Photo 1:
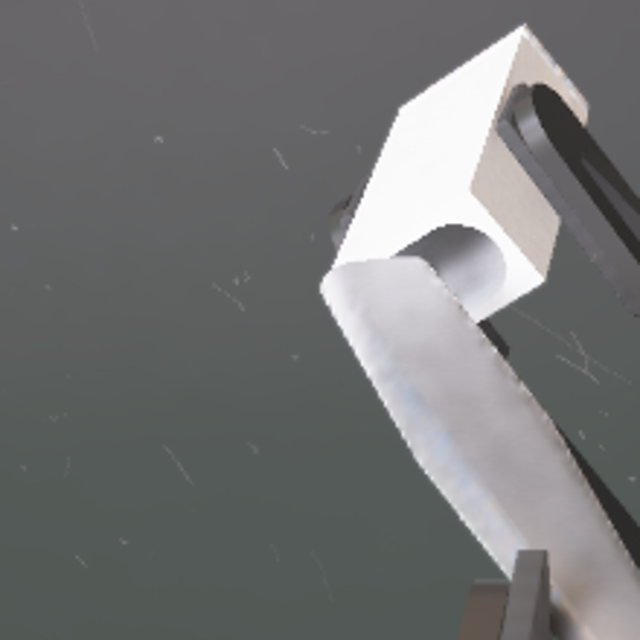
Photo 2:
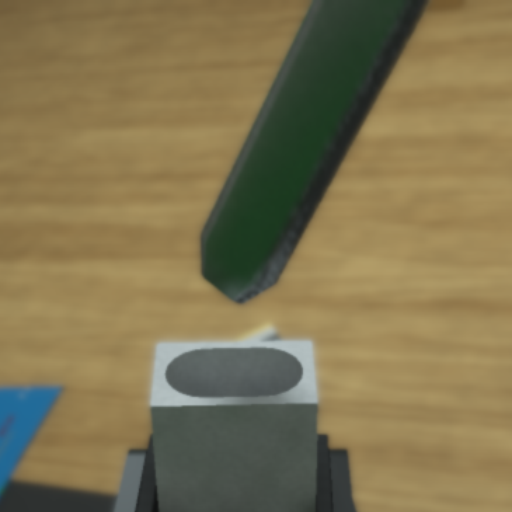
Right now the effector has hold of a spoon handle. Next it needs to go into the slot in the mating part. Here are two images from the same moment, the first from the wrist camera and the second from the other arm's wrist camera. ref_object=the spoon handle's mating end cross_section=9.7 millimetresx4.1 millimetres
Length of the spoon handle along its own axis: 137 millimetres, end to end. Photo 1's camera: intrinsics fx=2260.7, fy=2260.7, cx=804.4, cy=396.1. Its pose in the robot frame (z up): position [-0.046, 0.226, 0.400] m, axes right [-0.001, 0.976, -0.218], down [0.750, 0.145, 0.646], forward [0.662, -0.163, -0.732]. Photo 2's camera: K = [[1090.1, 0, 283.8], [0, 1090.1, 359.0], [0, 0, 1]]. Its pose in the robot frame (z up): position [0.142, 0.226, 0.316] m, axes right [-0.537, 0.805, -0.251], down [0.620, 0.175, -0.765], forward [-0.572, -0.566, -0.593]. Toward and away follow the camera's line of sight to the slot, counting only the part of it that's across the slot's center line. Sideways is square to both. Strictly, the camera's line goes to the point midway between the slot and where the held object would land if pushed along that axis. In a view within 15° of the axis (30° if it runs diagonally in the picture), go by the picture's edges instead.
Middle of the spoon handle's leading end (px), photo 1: (371, 272)

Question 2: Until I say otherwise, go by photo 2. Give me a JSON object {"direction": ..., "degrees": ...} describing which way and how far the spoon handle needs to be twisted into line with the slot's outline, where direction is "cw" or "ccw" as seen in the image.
{"direction": "ccw", "degrees": 35}
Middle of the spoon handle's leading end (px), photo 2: (223, 286)
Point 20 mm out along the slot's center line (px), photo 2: (228, 196)

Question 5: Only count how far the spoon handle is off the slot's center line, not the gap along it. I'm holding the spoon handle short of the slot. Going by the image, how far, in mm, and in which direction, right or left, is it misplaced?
0.8 mm, left

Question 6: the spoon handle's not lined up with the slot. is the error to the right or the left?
to the left
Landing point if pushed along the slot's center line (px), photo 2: (225, 338)
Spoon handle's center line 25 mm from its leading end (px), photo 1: (423, 350)
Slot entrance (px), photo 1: (435, 281)

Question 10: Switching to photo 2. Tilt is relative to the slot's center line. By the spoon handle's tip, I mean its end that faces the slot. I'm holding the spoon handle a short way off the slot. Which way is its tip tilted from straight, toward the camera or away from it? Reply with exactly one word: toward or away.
away
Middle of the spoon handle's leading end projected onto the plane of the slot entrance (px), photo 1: (384, 237)
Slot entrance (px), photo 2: (234, 371)
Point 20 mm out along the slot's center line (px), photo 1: (395, 396)
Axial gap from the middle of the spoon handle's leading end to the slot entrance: 6.6 mm

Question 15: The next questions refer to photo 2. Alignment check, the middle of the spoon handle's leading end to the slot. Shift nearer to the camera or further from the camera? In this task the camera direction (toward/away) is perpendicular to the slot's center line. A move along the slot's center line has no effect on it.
Nearer

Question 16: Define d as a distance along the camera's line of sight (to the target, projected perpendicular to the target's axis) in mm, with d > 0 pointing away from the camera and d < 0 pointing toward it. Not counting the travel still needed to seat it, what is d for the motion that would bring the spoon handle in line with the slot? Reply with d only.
-6.0
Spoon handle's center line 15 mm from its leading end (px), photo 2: (284, 167)

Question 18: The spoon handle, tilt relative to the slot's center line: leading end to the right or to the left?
Left

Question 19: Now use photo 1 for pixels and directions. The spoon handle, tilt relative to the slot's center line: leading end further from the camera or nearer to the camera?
Further

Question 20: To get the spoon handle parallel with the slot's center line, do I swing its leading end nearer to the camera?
Yes

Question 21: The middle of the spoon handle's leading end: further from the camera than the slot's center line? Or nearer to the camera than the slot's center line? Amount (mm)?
Nearer, 2.4 mm

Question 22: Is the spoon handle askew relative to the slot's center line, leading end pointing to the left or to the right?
Left
